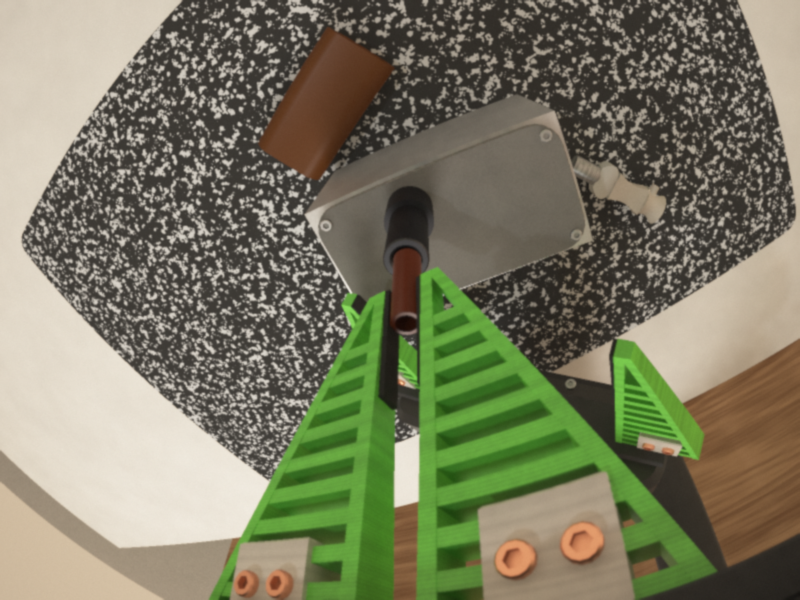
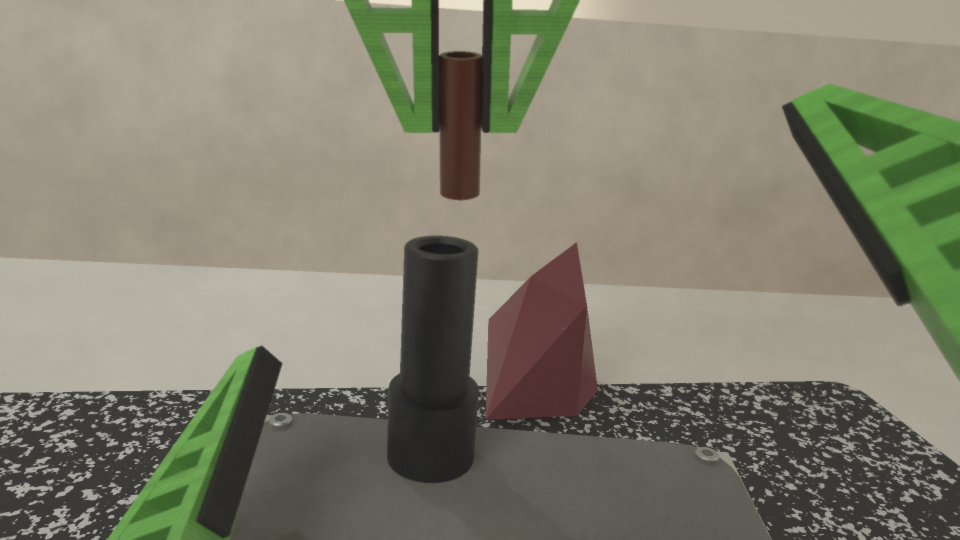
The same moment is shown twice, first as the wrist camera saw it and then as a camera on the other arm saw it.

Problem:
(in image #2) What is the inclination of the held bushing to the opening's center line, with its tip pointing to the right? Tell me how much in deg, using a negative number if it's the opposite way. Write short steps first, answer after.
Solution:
Tip at (459, 192)
20 mm back along its center line: (460, 80)
If it were straight, that would be at (466, 77)
The difference has a component of 6.0 px to the left
At about 5.95 px/mm, that's 6.0 / 5.95 = 1.0 mm
Its rear end leans asin(1.0 / 20) = 3° that way, so its tip points to the right
Answer: 3
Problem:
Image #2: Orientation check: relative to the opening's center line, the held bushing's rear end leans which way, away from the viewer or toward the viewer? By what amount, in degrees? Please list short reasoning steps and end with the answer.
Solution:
If it were straight, the held bushing would be seen about 77° from end-on
It's seen about 68° from end-on
Its rear end leans 77 - 68 = 9° toward the viewer, so its tip points away from the viewer
Answer: toward, 9 degrees
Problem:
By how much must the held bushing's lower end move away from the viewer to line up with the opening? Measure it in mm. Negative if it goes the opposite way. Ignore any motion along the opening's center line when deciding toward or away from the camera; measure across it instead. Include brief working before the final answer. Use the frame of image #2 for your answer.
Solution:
Image #2: tip at (459, 192), opening at (441, 245)
Image #1: tip at (407, 259), opening at (406, 260)
Let g be the gap along the axis, d the offset away from image #2's camera, and s the offset to the right in image #2
s ≈ 2.7 mm
In image #2 it looks 9.7 mm out along the axis: 0.95 g + 0.31 d = 9.7
In image #1 it looks -0.1 mm out along the axis: 0.45 g - 0.76 d - 0.47 s = -0.1
Solving: g = 9.0 mm, d = 3.8 mm
Answer: -3.8
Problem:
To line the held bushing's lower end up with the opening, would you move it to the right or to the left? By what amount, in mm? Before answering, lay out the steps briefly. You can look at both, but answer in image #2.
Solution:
Tip at (459, 192), opening at (441, 245)
Gap along the axis ≈ 9.0 mm
Pushed straight in, it lands at (456, 240)
Its miss has a component of 15.0 px to the right
Scale that way ≈ 5.53 px/mm
Offset = 15.0 / 5.53 = 2.7 mm
Answer: left, 2.7 mm
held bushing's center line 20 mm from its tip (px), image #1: (406, 311)
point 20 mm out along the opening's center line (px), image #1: (403, 296)
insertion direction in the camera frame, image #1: [0.05, -0.53, 0.85]
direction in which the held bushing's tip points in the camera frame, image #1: [0.02, -0.65, 0.76]
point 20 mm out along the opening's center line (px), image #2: (447, 133)
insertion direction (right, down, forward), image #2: [-0.07, 0.94, 0.33]
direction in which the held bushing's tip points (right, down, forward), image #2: [-0.02, 0.88, 0.47]
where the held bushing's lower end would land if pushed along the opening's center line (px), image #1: (408, 245)
